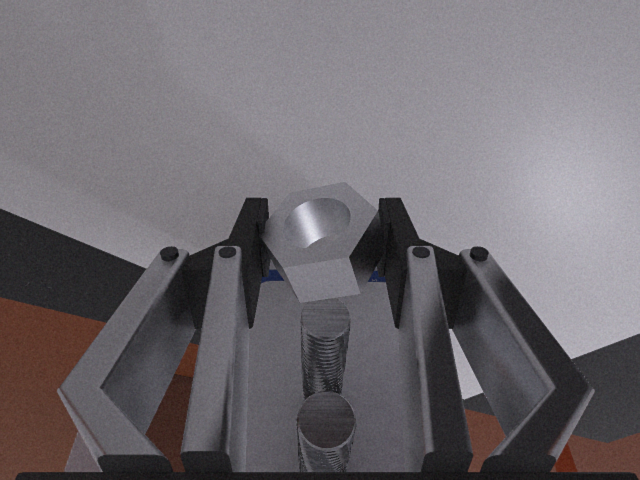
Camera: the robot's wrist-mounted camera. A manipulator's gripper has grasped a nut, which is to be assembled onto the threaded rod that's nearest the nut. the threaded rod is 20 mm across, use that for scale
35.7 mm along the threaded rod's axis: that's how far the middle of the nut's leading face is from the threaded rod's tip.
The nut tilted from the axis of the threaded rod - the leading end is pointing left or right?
right
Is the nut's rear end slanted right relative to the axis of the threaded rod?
no
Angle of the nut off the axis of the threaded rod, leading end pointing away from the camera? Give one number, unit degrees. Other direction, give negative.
-1
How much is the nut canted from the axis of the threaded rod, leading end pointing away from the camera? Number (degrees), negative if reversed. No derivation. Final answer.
-1
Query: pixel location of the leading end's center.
(329, 258)
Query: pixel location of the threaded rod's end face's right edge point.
(349, 317)
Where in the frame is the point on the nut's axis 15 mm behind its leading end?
(317, 226)
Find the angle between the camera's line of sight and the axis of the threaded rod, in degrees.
32 degrees
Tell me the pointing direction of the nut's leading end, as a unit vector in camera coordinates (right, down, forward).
[0.25, 0.67, 0.70]
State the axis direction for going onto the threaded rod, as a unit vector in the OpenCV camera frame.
[-0.02, 0.67, 0.75]
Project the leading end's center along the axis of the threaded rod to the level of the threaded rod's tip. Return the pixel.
(326, 318)
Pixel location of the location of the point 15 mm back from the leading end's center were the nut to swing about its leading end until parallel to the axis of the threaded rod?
(331, 226)
